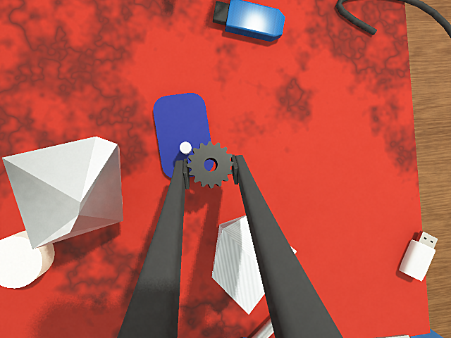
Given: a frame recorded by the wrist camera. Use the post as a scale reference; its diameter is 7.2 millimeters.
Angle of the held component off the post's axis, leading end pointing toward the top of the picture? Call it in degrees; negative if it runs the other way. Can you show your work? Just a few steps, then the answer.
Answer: Leading end at (209, 165)
10 mm back along its center line: (210, 164)
If it were straight, that would be at (210, 166)
The difference has a component of 1.2 px toward the top of the picture
At about 1.75 px/mm, that's 1.2 / 1.75 = 0.7 mm
Its rear end leans asin(0.7 / 10) = 4° that way, so its leading end points toward the bottom of the picture
Answer: -4

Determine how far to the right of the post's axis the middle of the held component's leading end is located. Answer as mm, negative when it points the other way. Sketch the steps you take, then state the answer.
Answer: Leading end at (209, 165), post at (185, 147)
Gap along the axis ≈ 7.5 mm
Pushed straight on, it lands at (208, 165)
Its miss has a component of 23.1 px to the right
Scale that way ≈ 1.58 px/mm
Offset = 23.1 / 1.58 = 14.6 mm
Answer: 14.6

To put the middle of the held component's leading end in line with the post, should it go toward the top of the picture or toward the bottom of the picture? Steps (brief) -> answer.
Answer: Leading end at (209, 165), post at (185, 147)
Gap along the axis ≈ 7.5 mm
Pushed straight on, it lands at (208, 165)
Its miss has a component of 18.1 px toward the bottom of the picture
Scale that way ≈ 1.58 px/mm
Offset = 18.1 / 1.58 = 11.5 mm
Answer: Up

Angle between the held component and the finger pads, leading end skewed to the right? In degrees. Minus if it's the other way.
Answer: -4

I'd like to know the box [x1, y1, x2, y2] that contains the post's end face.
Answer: [179, 141, 191, 153]

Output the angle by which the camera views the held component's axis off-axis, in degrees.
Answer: 5

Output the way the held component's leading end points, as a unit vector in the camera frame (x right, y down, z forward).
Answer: [-0.09, 0.06, 0.99]

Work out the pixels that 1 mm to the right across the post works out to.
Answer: 1.6

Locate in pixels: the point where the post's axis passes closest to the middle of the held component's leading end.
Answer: (185, 146)
